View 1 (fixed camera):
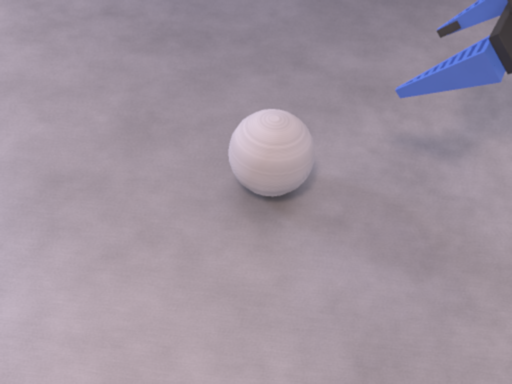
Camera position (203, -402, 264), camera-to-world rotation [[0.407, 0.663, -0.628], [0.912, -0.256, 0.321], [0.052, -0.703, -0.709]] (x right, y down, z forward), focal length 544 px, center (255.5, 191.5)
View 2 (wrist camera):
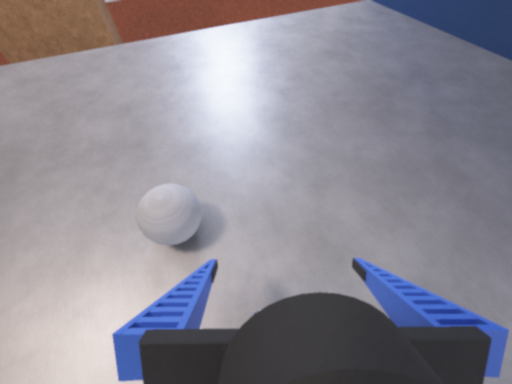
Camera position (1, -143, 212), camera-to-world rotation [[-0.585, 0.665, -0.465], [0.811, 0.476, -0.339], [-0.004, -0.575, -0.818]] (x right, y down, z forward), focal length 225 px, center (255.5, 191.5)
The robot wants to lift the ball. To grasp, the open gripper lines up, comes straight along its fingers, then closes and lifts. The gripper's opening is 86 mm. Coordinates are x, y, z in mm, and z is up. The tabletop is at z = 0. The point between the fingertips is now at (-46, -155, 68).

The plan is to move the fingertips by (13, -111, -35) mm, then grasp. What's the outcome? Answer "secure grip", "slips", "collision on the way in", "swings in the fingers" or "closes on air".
secure grip
